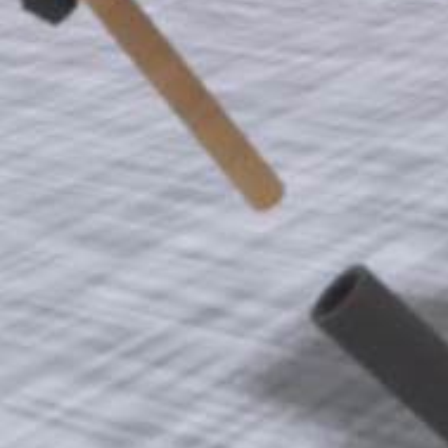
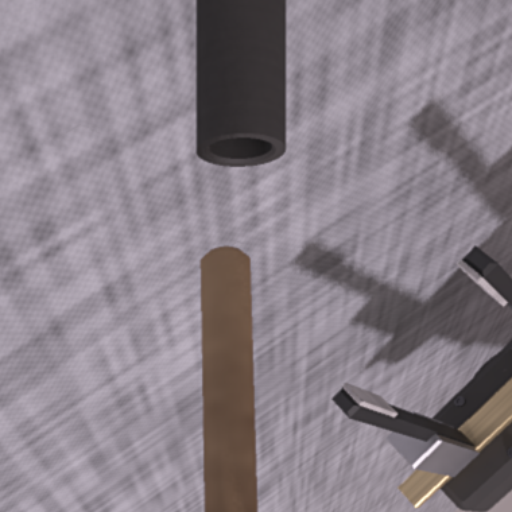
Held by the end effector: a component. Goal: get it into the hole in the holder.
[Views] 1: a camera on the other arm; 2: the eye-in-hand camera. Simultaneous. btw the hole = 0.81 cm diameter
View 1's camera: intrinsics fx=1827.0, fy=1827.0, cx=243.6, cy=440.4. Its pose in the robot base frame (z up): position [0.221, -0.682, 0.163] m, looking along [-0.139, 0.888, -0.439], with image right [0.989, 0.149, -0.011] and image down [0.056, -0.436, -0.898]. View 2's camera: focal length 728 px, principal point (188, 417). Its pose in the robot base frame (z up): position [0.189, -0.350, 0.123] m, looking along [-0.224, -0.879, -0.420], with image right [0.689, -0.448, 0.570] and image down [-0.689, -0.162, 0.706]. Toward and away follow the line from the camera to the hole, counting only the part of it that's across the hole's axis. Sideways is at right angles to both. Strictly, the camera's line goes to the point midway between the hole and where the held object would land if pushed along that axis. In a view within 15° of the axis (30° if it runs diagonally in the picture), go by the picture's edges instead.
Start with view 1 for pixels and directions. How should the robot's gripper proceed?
Tilt the component's rear end 8 deg down in the image and 7 deg closer to the camera, pivoting on its tip. Shift the component 3.4 mm down in the image and 6.4 mm closer to the camera. Then slide it straight in.
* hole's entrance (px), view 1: (337, 293)
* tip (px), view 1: (274, 203)
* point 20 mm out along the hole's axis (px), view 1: (242, 205)
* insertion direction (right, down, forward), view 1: [0.71, 0.61, 0.35]
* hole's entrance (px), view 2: (240, 151)
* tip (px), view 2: (225, 253)
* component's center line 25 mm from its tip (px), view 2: (229, 462)
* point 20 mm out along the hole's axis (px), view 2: (240, 307)
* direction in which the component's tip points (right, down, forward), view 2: [-0.01, -0.98, 0.19]
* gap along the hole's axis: 14.7 mm
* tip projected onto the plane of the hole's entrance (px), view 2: (225, 129)
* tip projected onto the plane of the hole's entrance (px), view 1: (342, 266)
